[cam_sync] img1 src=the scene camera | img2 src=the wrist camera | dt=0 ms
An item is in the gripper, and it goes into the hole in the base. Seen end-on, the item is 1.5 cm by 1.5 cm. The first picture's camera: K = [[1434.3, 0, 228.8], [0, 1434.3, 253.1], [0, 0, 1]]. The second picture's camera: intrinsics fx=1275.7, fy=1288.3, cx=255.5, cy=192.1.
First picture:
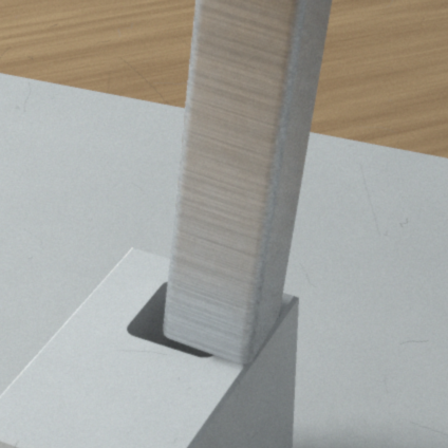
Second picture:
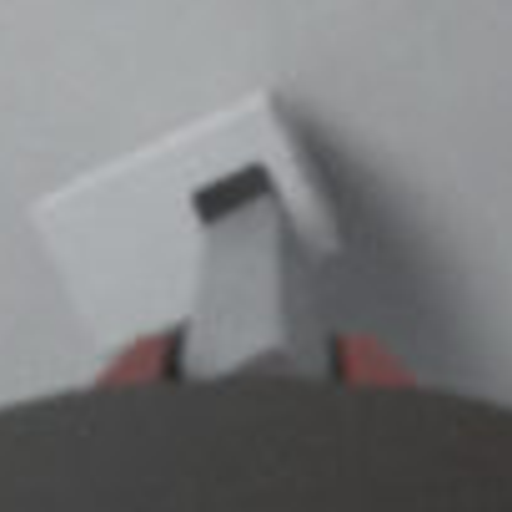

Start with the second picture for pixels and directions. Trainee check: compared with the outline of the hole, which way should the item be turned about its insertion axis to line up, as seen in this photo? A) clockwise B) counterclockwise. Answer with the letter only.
A
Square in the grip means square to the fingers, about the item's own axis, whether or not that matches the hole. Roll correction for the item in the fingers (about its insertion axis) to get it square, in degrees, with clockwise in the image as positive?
28°
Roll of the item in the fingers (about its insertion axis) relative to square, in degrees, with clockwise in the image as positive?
-28°
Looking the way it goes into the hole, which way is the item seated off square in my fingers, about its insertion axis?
Counterclockwise
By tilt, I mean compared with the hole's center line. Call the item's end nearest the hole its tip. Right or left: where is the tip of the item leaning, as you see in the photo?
left
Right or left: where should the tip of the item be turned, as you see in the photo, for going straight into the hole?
right
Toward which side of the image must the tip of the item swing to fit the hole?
Right
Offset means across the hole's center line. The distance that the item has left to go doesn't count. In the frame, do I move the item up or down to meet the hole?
up
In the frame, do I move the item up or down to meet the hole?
up
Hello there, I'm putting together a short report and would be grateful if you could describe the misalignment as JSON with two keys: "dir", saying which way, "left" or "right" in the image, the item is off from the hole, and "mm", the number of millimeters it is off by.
{"dir": "right", "mm": 2.5}
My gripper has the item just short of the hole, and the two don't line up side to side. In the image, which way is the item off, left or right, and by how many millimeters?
Right, 2.5 mm
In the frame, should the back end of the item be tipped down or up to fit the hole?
up
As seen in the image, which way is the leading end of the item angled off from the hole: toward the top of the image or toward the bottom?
top
